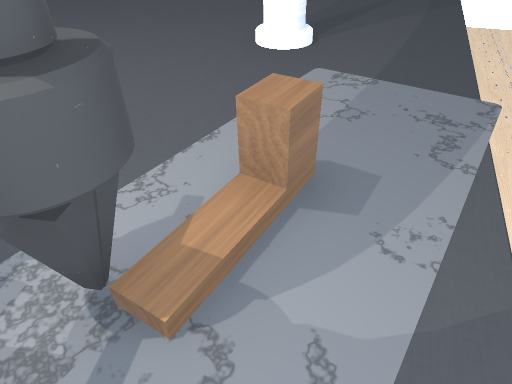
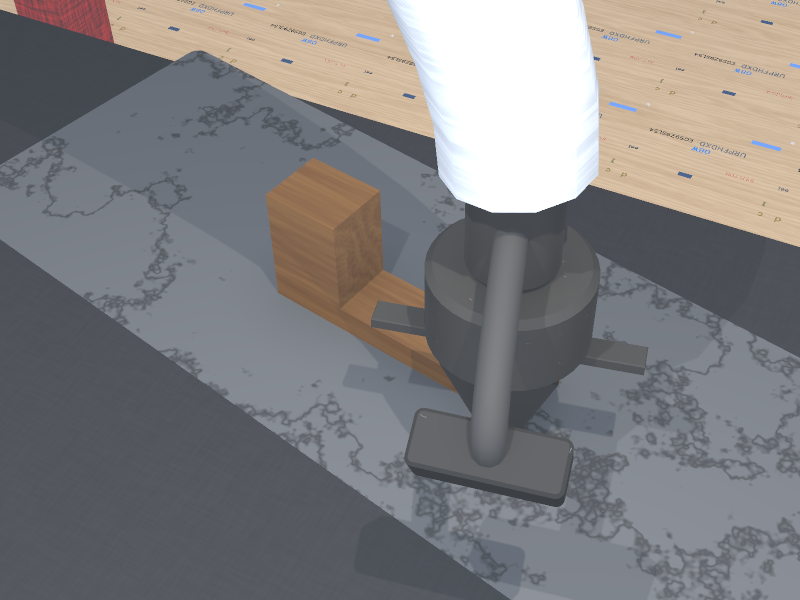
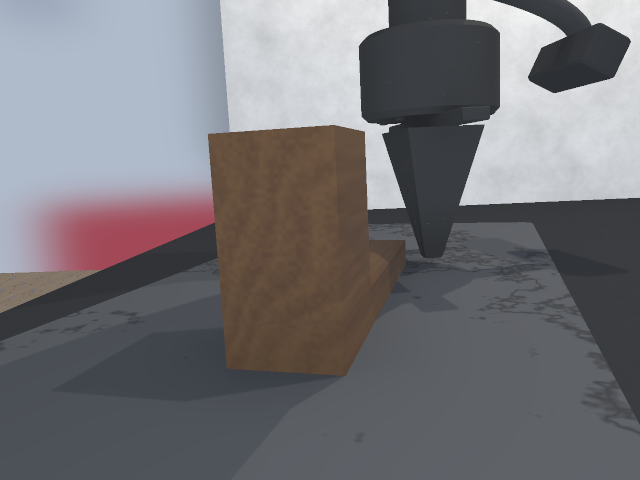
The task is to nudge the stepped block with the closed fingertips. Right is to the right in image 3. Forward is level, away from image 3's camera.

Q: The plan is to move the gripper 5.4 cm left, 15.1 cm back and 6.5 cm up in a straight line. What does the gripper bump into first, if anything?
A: The stepped block
